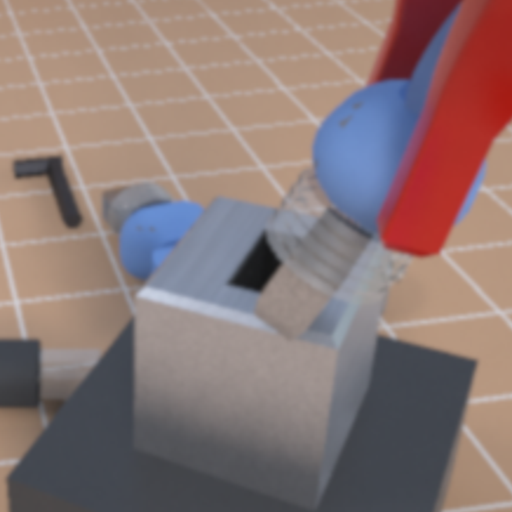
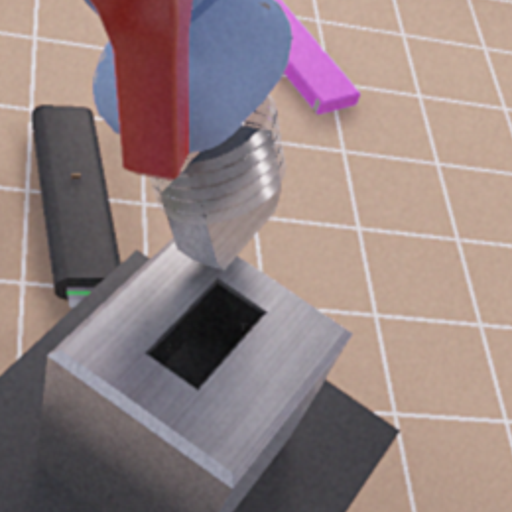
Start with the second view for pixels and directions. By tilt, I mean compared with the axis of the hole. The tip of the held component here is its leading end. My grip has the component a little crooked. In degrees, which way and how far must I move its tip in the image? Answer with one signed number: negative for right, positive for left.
26°
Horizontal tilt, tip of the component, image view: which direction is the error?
Right
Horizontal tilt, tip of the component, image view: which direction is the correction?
Left
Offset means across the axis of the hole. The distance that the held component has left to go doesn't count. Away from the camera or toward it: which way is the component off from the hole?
away
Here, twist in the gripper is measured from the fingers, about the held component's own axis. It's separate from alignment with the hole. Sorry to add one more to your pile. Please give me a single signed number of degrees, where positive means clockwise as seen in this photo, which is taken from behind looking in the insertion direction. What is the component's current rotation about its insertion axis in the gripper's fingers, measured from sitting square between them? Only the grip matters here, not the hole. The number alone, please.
20
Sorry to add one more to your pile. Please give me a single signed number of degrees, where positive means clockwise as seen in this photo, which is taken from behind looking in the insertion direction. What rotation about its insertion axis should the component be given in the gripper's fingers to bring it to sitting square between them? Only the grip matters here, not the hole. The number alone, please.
-20
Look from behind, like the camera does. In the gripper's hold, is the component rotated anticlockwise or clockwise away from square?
It's rotated clockwise by 20 degrees.
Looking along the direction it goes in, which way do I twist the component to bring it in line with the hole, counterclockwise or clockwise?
Twist it 2° counterclockwise.
